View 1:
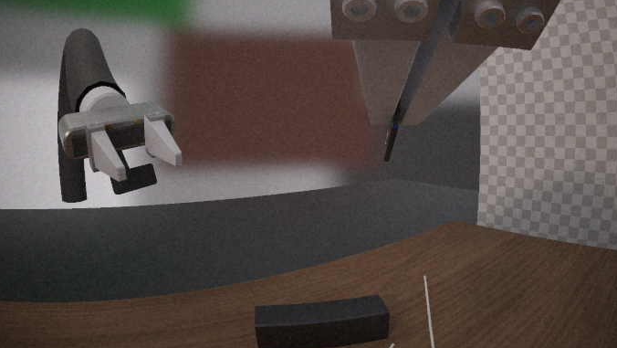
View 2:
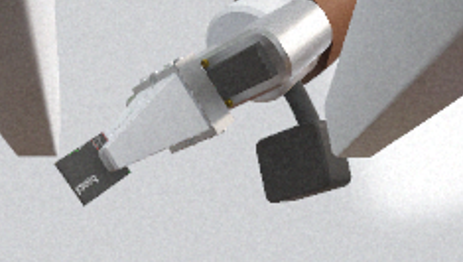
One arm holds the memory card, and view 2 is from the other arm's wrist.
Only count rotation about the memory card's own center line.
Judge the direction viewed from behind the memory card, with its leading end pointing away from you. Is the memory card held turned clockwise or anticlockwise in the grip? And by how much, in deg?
clockwise, 7°
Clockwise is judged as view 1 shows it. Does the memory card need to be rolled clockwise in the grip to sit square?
no
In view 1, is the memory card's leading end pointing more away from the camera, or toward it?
away
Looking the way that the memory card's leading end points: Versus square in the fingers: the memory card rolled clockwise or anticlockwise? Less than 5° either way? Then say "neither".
clockwise
